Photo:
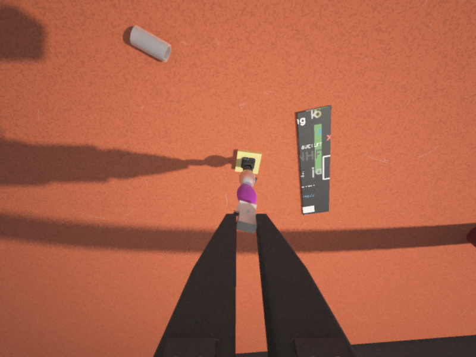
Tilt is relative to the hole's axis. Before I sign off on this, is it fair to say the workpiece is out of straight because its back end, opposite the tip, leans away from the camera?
Yes
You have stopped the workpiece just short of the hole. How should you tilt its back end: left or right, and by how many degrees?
Right, 2°
